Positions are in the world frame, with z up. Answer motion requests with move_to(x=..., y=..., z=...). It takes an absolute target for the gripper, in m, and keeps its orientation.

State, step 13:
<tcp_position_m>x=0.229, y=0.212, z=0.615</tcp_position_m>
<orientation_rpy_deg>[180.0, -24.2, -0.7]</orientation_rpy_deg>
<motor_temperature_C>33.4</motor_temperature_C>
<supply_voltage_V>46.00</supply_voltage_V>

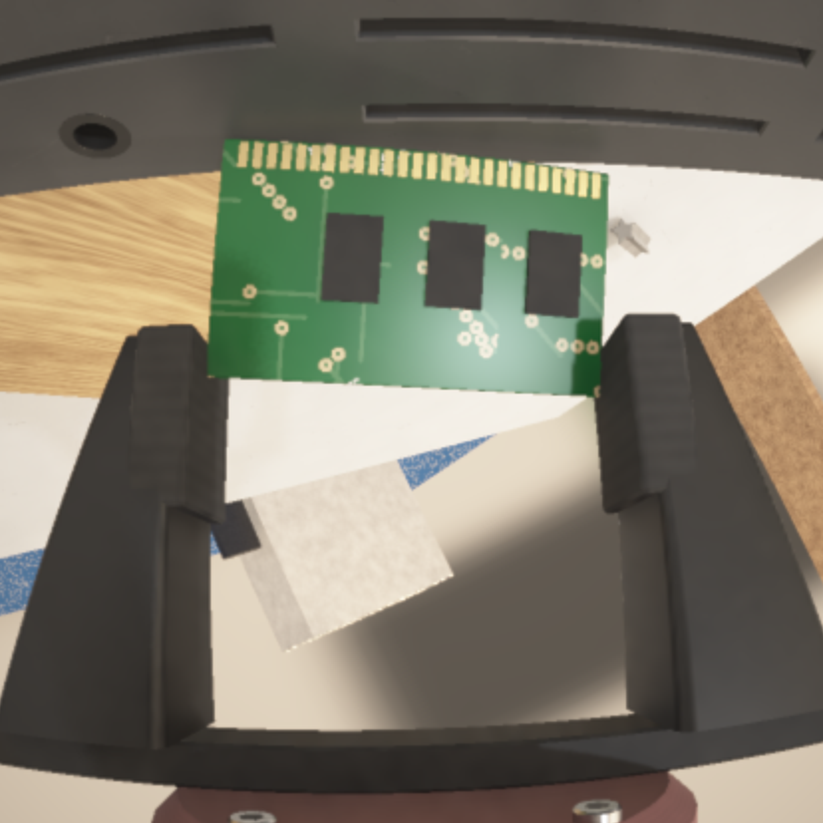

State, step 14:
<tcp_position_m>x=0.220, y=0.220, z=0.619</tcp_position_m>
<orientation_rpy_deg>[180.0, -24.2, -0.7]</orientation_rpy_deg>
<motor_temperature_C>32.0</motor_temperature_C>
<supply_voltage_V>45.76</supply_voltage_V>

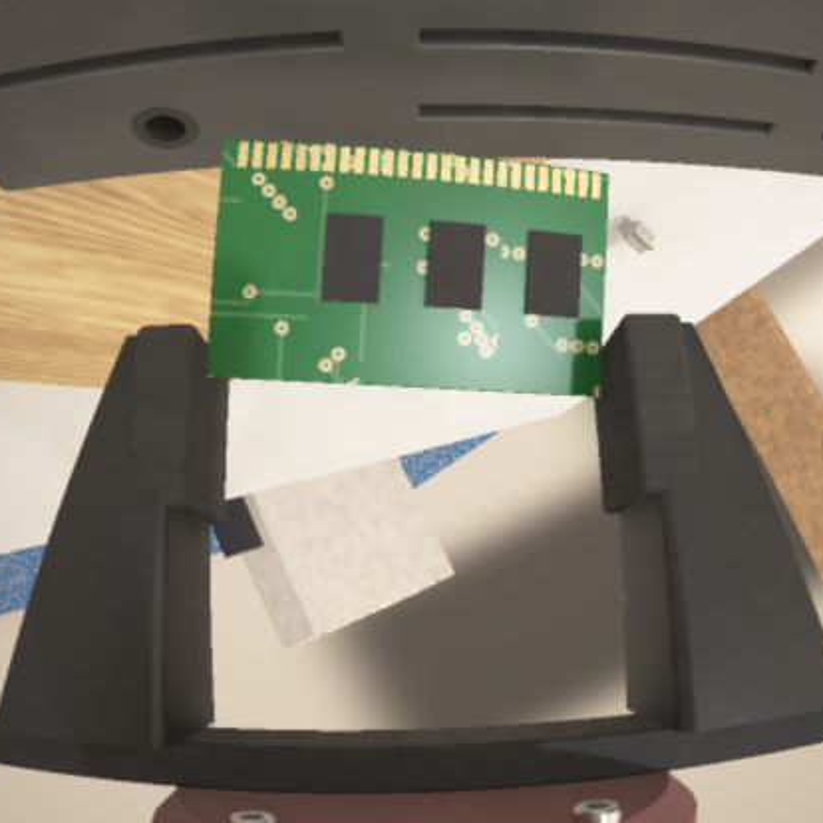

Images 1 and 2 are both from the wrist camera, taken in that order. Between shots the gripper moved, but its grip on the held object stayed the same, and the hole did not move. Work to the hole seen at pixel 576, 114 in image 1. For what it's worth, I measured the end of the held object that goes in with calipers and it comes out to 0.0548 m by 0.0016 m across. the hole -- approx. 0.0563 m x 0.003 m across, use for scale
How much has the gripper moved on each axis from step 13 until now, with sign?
x=-0.009, y=0.008, z=0.004
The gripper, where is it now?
x=0.220, y=0.220, z=0.619
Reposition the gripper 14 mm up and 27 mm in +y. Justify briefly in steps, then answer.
Now at x=0.220, y=0.220, z=0.619
Move by x=0.000, y=0.027, z=0.014
x: 0.220 + 0.000 = 0.220
y: 0.220 + 0.027 = 0.247
z: 0.619 + 0.014 = 0.633
So: move_to(x=0.220, y=0.247, z=0.633)
